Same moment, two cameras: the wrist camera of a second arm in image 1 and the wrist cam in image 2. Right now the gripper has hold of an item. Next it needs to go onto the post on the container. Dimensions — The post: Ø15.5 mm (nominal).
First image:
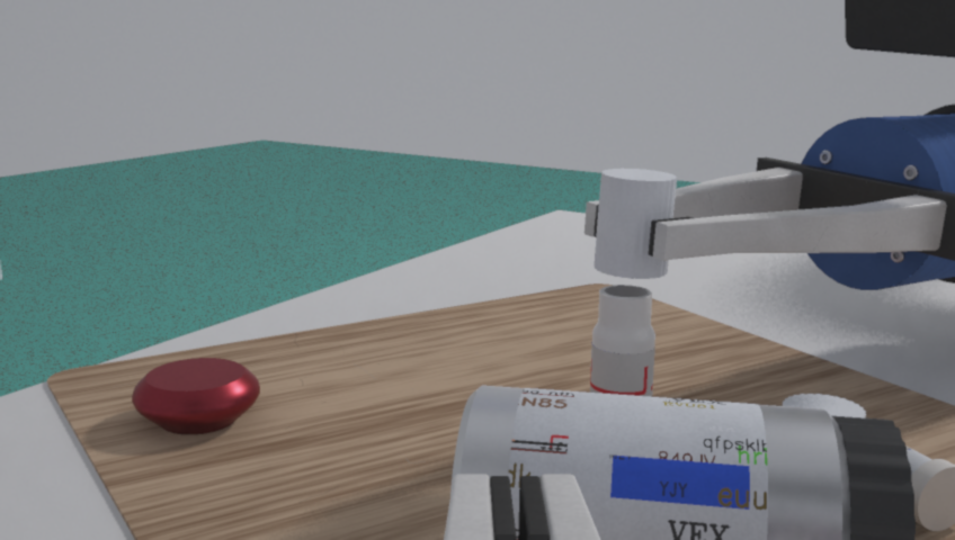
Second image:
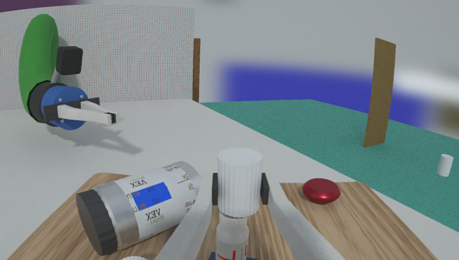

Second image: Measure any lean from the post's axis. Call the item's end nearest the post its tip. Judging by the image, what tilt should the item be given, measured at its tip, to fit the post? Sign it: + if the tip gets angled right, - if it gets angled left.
-2°

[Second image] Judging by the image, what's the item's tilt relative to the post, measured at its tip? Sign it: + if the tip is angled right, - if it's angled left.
2°

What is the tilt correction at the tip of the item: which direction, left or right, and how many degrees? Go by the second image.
Left, 2°

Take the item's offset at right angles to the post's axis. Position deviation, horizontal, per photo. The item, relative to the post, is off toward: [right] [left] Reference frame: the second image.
Right

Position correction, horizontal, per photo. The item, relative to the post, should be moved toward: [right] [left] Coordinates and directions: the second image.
Left

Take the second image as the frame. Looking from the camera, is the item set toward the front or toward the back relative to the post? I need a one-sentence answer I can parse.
It is set toward the front.

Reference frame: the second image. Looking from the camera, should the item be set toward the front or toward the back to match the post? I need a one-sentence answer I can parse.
It should be set toward the back.

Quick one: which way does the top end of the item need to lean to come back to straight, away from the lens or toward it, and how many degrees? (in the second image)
Away from the lens, 2°

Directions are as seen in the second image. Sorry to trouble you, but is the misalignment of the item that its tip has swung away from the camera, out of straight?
Yes

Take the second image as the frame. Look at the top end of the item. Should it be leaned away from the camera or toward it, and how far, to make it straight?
Away from the camera, 2 degrees
